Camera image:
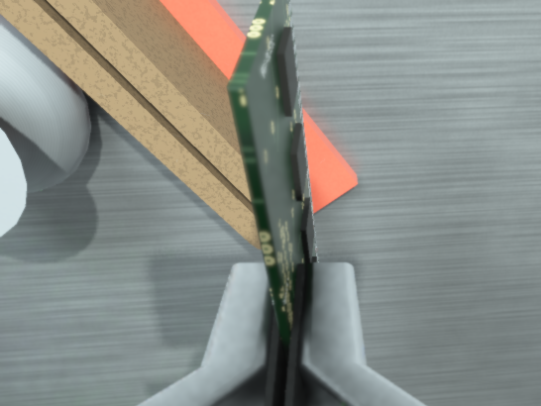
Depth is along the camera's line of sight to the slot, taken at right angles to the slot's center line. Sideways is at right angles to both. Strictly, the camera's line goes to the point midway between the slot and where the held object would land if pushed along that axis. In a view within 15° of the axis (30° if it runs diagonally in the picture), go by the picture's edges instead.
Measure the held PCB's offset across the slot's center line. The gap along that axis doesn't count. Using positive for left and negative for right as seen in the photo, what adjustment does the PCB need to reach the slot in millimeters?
+40 mm
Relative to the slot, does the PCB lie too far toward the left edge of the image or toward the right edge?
It lies too far toward the right edge.
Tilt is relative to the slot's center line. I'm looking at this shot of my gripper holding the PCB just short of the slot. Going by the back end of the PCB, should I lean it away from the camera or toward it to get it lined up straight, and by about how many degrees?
Toward the camera, 7.6°
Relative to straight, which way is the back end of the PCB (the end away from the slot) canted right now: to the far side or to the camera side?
Far side
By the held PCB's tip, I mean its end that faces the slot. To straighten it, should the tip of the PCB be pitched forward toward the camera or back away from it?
The tip should be pitched back away from the camera.
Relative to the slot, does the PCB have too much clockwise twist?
Yes.
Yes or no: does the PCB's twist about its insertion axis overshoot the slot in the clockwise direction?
Yes
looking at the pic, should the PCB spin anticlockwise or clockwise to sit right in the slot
anticlockwise
